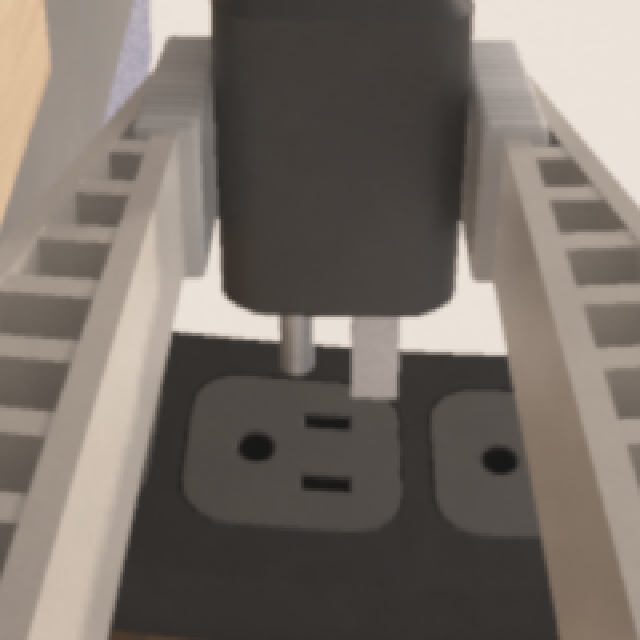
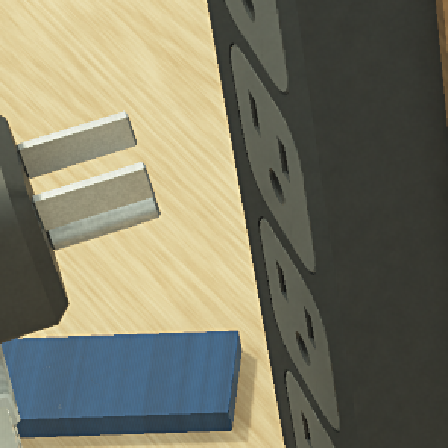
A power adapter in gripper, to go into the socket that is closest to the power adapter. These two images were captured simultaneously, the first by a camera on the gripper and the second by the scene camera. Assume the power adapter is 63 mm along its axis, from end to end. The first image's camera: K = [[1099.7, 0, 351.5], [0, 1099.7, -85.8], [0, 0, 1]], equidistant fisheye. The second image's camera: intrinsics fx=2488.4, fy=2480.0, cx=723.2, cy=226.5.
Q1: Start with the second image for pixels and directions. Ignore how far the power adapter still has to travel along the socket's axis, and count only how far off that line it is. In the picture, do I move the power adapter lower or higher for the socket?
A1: Move it lower in the picture.
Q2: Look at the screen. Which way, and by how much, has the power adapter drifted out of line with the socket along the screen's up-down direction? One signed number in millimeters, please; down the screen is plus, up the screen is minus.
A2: -3.8 mm
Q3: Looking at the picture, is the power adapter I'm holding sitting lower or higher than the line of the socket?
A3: higher
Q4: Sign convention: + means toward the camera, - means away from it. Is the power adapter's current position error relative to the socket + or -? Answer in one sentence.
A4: The error is +.
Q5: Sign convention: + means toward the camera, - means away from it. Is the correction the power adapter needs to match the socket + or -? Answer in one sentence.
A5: The correction is -.
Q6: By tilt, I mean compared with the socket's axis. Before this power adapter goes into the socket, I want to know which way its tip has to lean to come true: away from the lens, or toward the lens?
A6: Away from the lens
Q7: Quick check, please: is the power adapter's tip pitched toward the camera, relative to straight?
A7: Yes
